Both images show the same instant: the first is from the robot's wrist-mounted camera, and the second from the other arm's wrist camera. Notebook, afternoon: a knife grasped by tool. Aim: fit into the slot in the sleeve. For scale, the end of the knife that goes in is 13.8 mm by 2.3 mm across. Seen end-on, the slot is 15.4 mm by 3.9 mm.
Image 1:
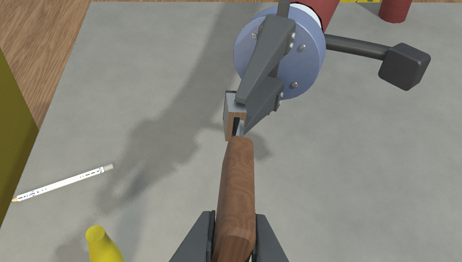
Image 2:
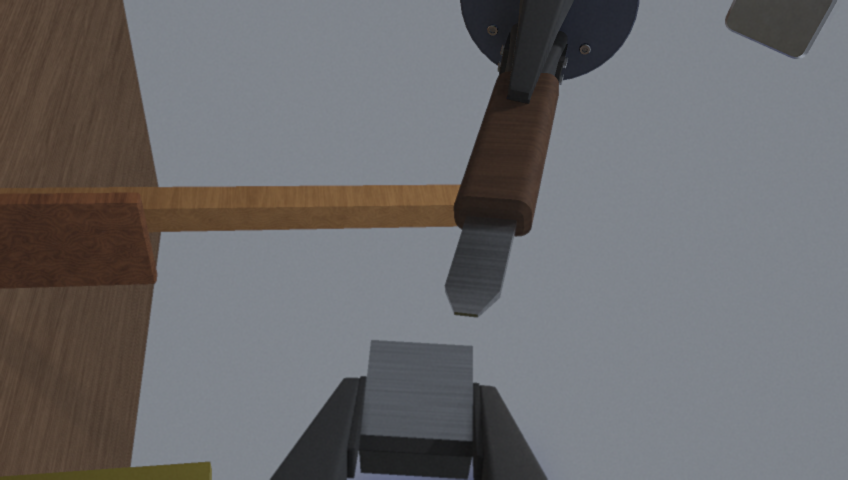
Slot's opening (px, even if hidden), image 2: (421, 356)
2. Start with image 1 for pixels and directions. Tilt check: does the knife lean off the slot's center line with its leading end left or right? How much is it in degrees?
Right, 5 deg
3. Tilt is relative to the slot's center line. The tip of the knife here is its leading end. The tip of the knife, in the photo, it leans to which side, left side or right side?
right
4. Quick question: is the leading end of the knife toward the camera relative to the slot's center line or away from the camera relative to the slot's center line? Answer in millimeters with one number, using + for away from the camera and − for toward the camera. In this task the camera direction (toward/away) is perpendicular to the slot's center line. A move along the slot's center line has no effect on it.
-9.8
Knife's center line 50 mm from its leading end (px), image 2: (499, 191)
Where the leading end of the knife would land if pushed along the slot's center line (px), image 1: (237, 114)
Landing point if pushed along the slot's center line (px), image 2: (465, 358)
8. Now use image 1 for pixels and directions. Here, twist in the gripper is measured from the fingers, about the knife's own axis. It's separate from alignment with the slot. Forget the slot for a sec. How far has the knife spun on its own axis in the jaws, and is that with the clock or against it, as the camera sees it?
11 degrees with the clock
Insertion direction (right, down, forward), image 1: [-0.08, -0.59, 0.80]
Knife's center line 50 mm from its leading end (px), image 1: (237, 166)
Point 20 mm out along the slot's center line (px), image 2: (425, 286)
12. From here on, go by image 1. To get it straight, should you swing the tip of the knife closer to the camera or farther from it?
closer
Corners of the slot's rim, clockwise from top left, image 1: (233, 117), (240, 117), (237, 137), (231, 136)
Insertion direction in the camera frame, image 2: [-0.05, 0.76, -0.65]
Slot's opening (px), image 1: (235, 127)
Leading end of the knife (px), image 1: (239, 125)
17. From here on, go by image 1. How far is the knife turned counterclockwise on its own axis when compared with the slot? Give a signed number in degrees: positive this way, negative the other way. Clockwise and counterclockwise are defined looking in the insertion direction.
-8
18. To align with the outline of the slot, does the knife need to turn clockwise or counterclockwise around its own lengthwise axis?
Counterclockwise
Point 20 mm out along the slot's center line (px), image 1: (238, 146)
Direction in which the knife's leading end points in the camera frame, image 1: [0.04, -0.41, 0.91]
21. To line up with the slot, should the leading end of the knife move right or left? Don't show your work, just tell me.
Left
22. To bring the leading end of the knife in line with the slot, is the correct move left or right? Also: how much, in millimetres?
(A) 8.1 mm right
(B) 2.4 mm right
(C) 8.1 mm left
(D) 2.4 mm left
D
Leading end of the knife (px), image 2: (465, 314)
